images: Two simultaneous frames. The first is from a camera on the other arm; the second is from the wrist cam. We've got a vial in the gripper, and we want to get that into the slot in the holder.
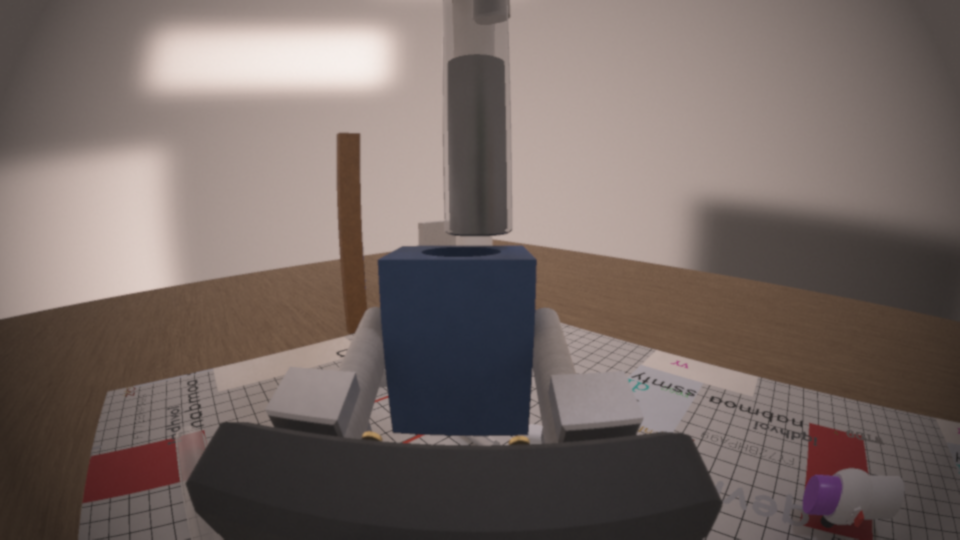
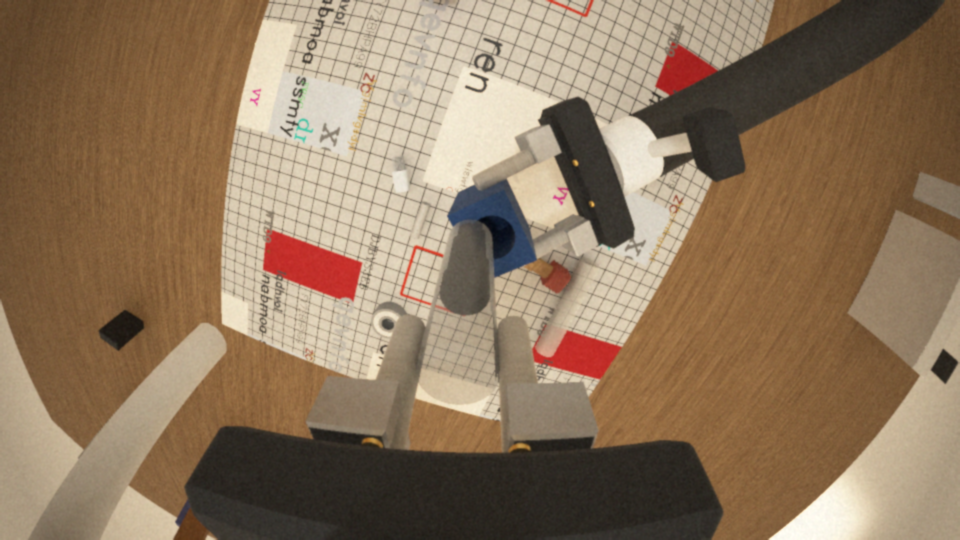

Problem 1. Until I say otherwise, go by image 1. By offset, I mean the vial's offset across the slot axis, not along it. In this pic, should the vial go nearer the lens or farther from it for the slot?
Nearer
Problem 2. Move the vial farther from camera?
No
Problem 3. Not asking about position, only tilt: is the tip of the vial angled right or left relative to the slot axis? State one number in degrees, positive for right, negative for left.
+1
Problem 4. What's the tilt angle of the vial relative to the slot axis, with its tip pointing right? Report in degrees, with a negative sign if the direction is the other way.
+1
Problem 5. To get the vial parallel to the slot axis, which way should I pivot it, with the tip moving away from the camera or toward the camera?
Toward
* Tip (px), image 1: (478,232)
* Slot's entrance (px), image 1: (461,251)
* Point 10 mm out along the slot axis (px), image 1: (461,225)
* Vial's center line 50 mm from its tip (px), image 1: (476,114)
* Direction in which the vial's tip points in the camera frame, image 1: [0.01, 0.98, 0.21]
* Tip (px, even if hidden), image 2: (470,240)
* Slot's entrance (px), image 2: (491,237)
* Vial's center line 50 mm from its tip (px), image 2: (466,273)
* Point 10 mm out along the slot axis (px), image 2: (491,243)
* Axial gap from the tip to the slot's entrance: 6 mm
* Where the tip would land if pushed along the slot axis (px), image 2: (470,236)
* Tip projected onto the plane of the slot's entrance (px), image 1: (478,247)
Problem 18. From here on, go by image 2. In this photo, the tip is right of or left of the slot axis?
Left
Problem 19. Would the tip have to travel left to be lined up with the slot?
No
